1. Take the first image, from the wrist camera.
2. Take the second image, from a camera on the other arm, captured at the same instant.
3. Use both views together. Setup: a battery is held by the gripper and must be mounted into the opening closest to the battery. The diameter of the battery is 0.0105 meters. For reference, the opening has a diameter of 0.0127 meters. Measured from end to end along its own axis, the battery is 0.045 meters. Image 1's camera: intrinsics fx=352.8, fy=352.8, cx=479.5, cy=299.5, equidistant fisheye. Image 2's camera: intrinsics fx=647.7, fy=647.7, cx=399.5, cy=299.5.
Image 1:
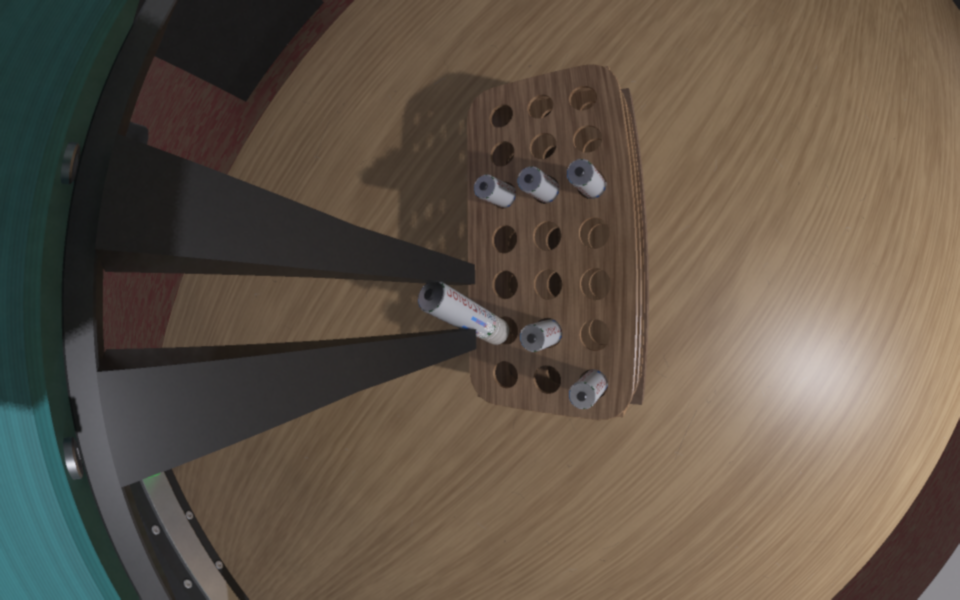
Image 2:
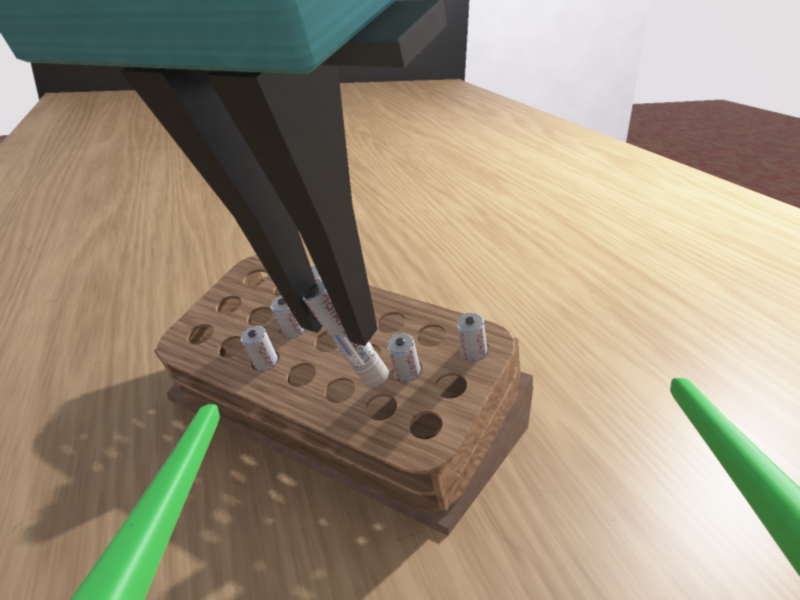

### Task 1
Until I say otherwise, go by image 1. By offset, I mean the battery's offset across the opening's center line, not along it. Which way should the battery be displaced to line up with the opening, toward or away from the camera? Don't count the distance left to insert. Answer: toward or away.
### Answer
away
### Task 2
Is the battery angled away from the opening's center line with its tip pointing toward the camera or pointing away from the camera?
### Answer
Away
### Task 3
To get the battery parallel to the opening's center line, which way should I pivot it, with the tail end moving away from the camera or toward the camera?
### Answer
Away
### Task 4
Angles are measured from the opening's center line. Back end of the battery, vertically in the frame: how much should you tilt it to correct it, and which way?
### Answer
20°, down
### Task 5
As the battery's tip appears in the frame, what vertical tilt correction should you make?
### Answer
Tip tilted up
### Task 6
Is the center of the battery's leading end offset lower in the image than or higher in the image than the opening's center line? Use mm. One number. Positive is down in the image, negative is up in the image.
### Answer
0
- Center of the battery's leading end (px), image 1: (497, 332)
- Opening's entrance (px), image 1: (505, 330)
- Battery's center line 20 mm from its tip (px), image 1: (471, 318)
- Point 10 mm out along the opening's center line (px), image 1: (493, 333)
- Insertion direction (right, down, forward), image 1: [0.53, -0.04, 0.85]
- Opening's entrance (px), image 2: (381, 406)
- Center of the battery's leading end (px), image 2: (376, 378)
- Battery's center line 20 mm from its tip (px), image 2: (350, 340)
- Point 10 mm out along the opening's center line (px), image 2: (376, 391)
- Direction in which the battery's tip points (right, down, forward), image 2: [0.46, 0.75, 0.47]
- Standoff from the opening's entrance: 13 mm
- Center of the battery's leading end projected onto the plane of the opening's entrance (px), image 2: (383, 399)
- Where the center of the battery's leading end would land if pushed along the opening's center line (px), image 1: (512, 328)
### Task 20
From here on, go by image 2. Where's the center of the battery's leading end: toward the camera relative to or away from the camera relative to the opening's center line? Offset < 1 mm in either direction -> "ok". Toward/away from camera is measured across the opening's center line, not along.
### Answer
Away
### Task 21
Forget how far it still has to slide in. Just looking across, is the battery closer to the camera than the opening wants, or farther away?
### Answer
farther away
